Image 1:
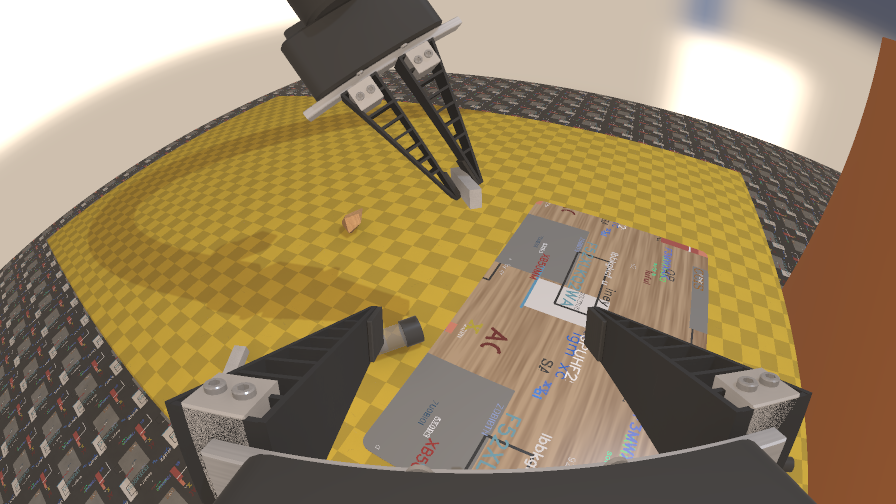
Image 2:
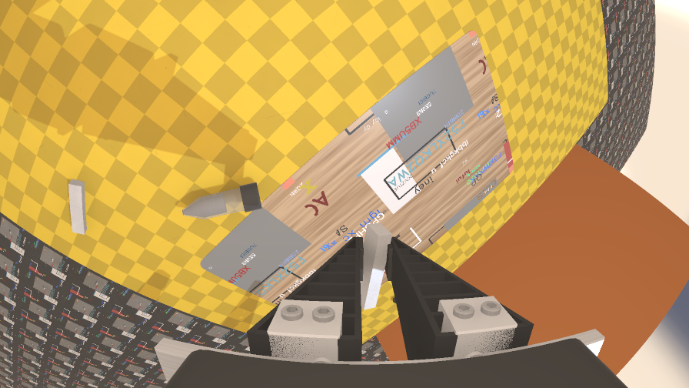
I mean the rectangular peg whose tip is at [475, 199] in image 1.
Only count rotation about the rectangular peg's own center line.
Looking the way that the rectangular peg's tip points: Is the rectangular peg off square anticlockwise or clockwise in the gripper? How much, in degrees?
26° anticlockwise
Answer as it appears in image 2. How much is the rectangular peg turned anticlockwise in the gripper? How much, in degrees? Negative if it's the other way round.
26
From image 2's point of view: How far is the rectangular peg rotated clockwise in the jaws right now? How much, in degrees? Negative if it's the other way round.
-26
